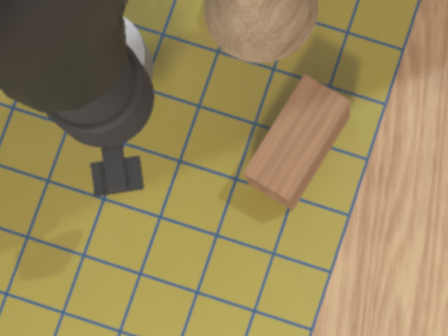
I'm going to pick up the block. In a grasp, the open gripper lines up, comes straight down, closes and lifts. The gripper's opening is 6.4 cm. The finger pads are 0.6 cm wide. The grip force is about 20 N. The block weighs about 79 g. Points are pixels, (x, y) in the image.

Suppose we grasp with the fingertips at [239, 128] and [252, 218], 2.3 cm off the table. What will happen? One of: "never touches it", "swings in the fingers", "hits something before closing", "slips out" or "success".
slips out
